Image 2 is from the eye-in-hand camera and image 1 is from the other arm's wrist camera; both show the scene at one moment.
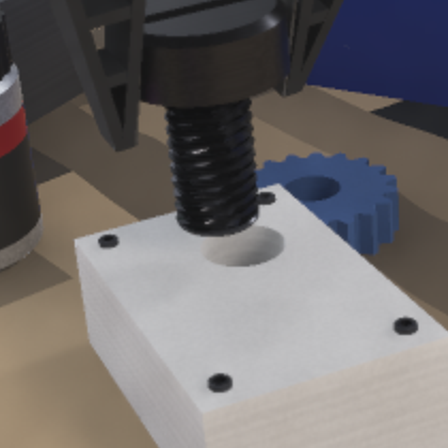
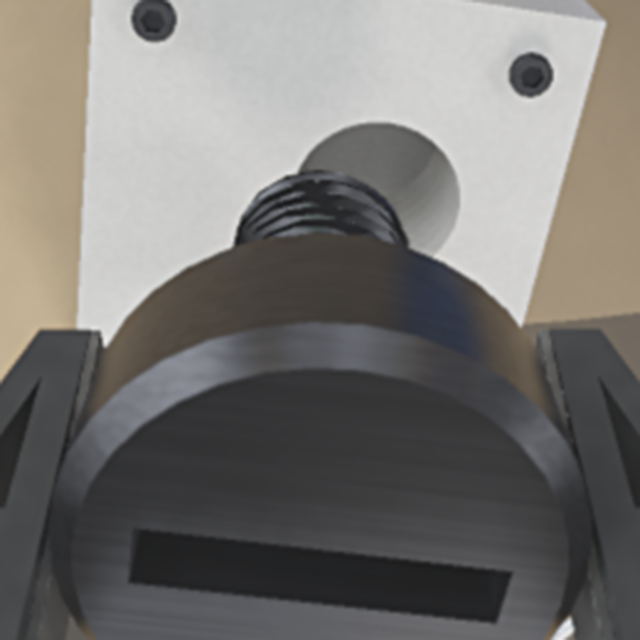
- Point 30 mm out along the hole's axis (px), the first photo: (230, 101)
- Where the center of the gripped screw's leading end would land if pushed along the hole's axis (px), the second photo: (320, 212)
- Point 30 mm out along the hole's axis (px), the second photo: (395, 371)
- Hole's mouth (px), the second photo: (375, 203)
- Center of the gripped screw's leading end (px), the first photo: (218, 218)
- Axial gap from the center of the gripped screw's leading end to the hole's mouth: 0.81 cm
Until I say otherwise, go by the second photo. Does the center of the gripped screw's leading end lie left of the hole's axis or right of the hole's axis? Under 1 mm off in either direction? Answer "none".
Left
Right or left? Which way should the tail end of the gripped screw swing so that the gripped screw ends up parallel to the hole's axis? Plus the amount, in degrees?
0°
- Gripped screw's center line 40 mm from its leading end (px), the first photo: (198, 15)
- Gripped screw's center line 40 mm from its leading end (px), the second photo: (320, 560)
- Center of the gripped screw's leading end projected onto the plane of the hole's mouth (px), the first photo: (221, 256)
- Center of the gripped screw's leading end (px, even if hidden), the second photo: (320, 249)
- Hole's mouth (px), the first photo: (242, 245)
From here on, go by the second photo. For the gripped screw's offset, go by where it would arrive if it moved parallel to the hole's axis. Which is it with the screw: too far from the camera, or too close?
Too far from the camera, 0.6 mm.
